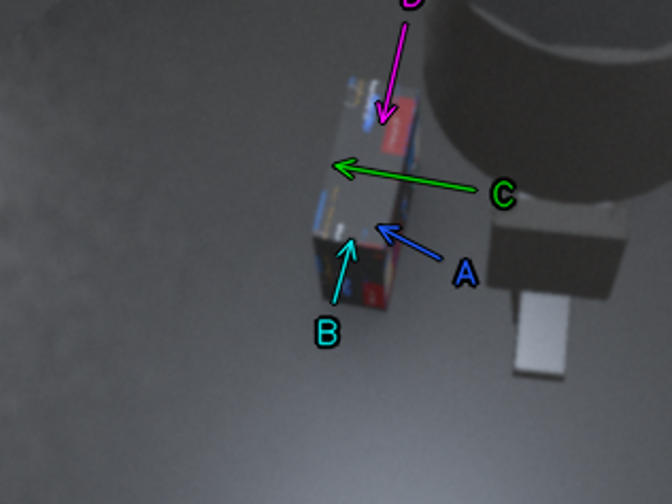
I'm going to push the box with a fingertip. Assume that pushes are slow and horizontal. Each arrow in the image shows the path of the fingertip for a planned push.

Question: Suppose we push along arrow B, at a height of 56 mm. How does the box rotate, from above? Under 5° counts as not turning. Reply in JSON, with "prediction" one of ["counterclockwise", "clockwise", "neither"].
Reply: {"prediction": "neither"}
